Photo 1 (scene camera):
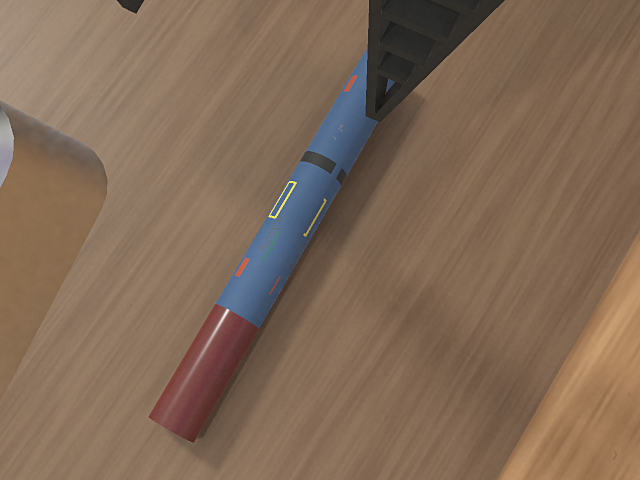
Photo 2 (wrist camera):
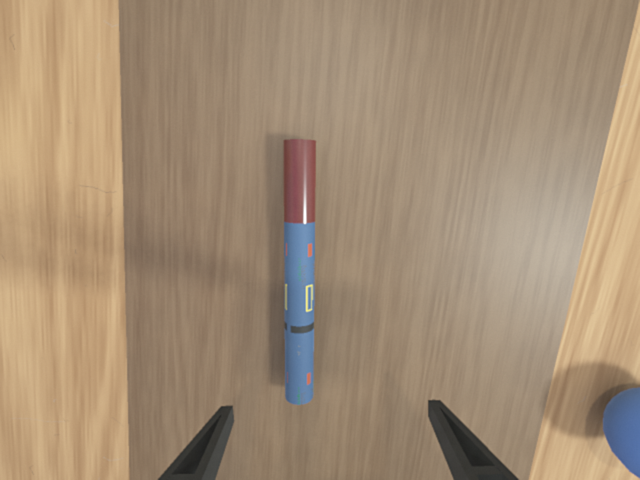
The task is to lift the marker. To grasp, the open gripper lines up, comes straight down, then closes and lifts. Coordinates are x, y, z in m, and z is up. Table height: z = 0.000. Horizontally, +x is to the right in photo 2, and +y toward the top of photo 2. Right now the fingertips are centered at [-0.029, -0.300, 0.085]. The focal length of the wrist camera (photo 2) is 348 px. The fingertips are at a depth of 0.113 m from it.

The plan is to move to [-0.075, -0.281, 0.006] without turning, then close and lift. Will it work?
No.

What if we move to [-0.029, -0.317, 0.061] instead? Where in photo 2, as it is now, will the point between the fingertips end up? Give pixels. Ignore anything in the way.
[328, 406]

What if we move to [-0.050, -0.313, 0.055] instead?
[277, 387]

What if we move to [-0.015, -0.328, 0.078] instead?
[368, 464]
